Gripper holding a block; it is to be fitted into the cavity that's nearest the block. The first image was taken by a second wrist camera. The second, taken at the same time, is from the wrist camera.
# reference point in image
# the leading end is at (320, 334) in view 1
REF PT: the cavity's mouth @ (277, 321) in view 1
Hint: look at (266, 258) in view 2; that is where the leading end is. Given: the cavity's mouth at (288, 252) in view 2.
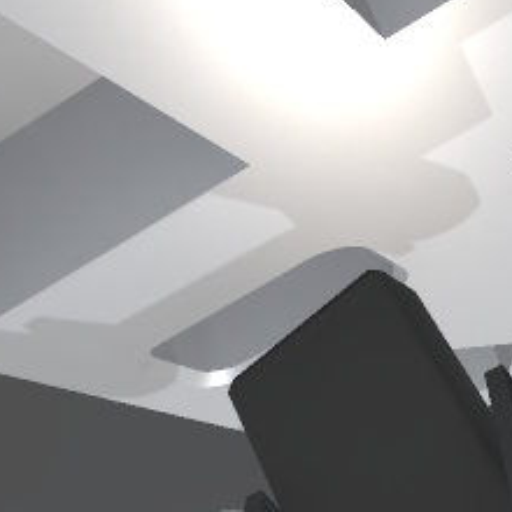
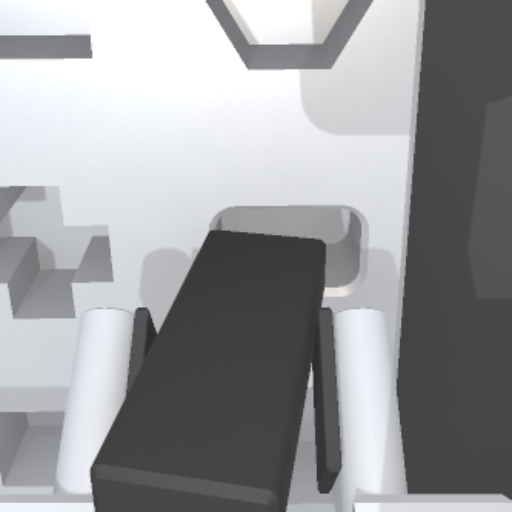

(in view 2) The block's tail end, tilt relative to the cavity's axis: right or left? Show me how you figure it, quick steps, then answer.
Leading end at (266, 258)
30 mm back along its center line: (225, 386)
If it were straight, that would be at (268, 385)
The difference has a component of 43.5 px left
At about 8.04 px/mm, that's 43.5 / 8.04 = 5.4 mm
Its tail end leans asin(5.4 / 30) = 10° that way, so its leading end points right
Final answer: left
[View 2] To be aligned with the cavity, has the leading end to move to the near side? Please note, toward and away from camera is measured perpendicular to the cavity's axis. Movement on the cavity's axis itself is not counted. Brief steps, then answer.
View 2: leading end at (266, 258), cavity at (288, 252)
View 1: leading end at (320, 334), cavity at (277, 321)
Let g be the gap along the axis, d the offset away from view 2's camera, and s the offset to the right in view 2
s ≈ -3.7 mm
In view 2 it looks 0.8 mm out along the axis: 0.51 g + 0.86 d + 0.03 s = 0.8
In view 1 it looks 2.5 mm out along the axis: 0.93 g - 0.33 d + 0.16 s = 2.5
Solving: g = 3.1 mm, d = -0.8 mm
Final answer: no
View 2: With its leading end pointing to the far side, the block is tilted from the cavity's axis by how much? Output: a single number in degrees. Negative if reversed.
-1
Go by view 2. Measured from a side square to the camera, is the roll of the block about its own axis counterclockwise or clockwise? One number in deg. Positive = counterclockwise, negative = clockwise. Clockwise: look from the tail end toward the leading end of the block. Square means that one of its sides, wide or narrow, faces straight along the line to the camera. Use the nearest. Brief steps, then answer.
Across its leading end, its midline runs from (214, 253) to (320, 264)
Square to the camera, that would run from (216, 241) to (318, 276)
So it's rolled about 15° counterclockwise
Final answer: +15
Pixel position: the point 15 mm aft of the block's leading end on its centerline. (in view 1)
(395, 473)
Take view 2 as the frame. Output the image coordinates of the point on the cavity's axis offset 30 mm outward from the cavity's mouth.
(297, 373)
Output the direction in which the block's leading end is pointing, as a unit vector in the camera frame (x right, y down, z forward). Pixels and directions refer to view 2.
[0.18, -0.38, 0.91]
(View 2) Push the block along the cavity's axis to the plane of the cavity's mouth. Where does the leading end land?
(266, 249)
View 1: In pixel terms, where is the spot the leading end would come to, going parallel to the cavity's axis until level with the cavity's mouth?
(310, 305)
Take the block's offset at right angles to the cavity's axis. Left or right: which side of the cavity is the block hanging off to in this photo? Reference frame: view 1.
right
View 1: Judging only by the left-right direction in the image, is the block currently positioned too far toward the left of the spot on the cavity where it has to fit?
No
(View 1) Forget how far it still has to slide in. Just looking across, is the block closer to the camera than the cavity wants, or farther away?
closer
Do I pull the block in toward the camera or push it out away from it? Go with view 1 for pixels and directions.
Push it out away from the camera, 0.8 mm.
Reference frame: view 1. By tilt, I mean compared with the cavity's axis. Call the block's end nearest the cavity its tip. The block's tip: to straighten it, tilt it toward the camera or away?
Toward, by 5°.
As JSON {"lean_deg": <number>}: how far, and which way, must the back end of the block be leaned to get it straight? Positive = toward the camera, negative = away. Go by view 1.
{"lean_deg": -5}
